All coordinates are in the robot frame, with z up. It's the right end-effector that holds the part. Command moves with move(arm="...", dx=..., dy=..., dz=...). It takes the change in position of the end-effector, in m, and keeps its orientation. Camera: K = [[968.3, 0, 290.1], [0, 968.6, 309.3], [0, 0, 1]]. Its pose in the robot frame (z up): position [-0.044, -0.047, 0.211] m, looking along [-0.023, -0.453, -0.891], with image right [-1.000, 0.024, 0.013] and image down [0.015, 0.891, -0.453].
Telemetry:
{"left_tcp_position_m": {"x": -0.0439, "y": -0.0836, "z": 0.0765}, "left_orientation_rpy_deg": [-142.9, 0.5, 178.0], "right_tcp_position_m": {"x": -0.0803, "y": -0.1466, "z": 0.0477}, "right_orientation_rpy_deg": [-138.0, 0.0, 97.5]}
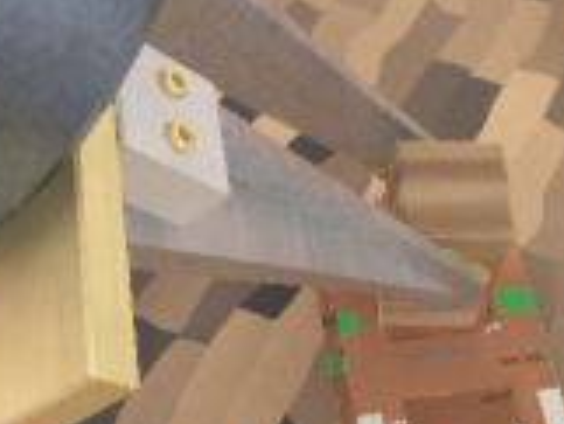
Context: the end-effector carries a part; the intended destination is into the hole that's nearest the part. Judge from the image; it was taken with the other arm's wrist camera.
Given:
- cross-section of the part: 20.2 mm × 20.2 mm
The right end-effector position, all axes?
{"x": -0.0803, "y": -0.1466, "z": 0.0477}
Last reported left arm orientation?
[-142.9, 0.5, 178.0]
